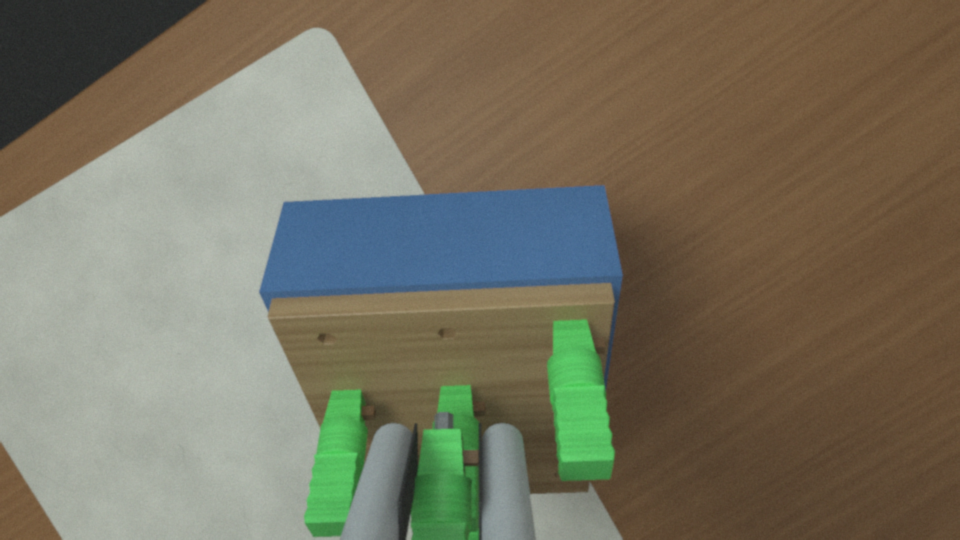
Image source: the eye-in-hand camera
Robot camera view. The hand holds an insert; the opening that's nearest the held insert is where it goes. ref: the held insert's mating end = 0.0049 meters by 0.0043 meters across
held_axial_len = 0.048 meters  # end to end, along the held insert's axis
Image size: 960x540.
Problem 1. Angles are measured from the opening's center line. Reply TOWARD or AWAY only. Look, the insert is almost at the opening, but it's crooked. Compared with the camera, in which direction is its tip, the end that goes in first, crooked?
TOWARD
